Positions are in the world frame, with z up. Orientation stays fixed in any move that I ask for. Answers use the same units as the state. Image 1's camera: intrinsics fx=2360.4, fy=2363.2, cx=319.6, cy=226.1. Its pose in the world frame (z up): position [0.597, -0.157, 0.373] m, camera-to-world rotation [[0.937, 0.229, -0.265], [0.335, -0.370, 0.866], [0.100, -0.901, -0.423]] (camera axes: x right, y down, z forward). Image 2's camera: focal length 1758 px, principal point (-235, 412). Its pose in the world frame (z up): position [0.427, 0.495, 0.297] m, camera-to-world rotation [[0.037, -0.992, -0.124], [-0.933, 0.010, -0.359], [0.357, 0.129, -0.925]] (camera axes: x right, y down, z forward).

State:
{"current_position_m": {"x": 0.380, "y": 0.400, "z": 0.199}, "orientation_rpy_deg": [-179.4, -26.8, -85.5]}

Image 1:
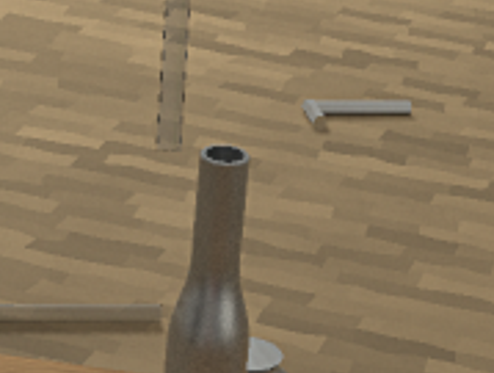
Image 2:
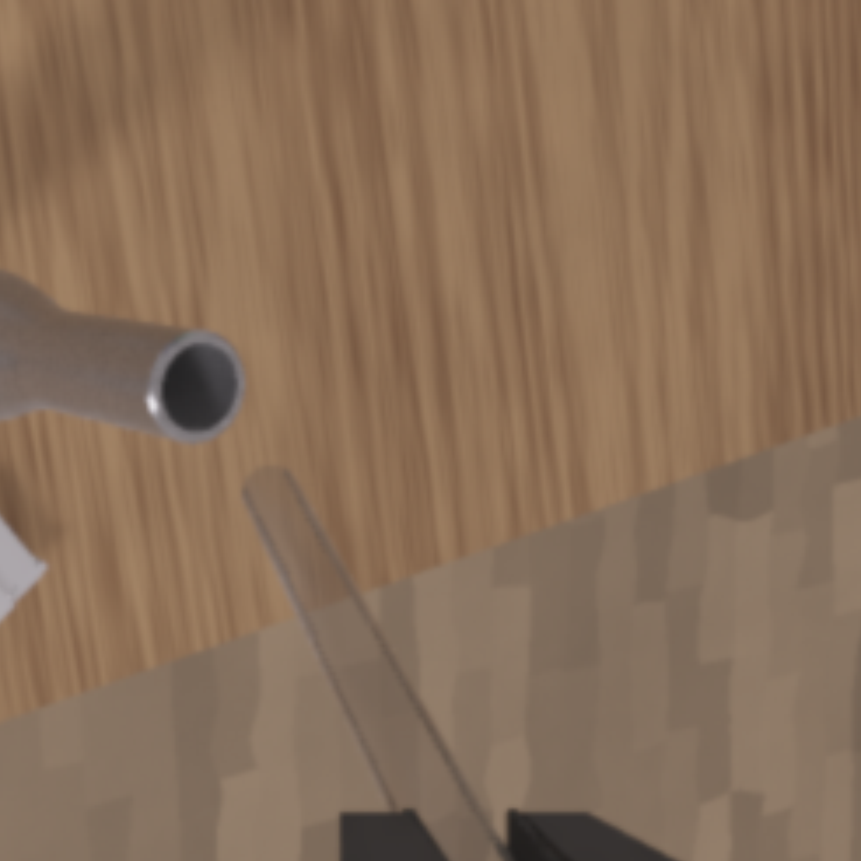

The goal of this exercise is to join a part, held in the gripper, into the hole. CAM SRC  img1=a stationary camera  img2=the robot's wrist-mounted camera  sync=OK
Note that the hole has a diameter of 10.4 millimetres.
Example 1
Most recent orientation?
[-179.4, -26.8, -85.5]

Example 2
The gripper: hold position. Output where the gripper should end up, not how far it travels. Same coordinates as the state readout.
{"x": 0.380, "y": 0.400, "z": 0.199}
